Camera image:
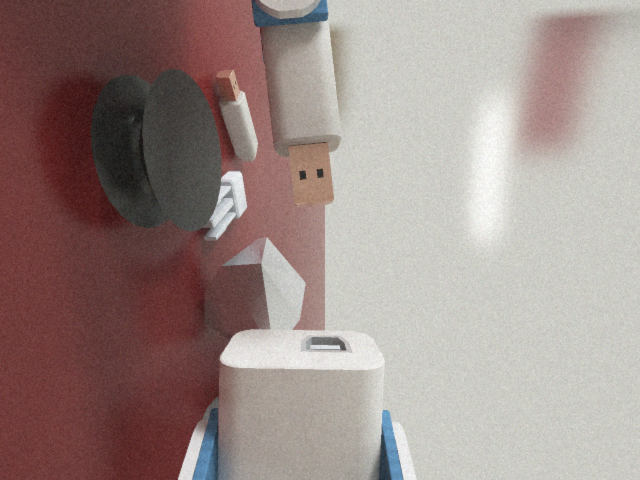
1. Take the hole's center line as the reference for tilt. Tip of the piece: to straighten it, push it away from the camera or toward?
Away

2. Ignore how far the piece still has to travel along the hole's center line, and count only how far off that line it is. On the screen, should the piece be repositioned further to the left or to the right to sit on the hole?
It should be repositioned further to the right.

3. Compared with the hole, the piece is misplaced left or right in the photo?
Left

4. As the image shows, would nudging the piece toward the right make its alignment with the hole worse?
No

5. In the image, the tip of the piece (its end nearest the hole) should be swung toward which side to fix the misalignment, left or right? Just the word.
left

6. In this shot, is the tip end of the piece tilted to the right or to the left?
It's tilted to the right.

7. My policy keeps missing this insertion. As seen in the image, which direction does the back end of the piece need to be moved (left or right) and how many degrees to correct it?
Right, 8 degrees
